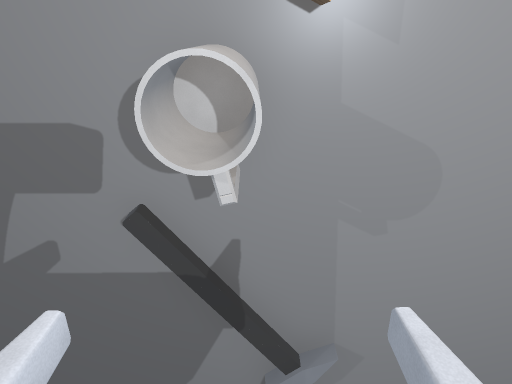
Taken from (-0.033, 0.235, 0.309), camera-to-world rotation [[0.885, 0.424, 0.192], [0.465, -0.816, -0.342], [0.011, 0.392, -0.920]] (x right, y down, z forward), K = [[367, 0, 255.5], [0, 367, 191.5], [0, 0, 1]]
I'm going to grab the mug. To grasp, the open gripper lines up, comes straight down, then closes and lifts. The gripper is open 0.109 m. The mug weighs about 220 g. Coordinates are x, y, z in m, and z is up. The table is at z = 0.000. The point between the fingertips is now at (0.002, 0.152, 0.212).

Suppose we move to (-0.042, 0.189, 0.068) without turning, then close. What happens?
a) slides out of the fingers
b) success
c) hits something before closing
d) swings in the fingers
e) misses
b
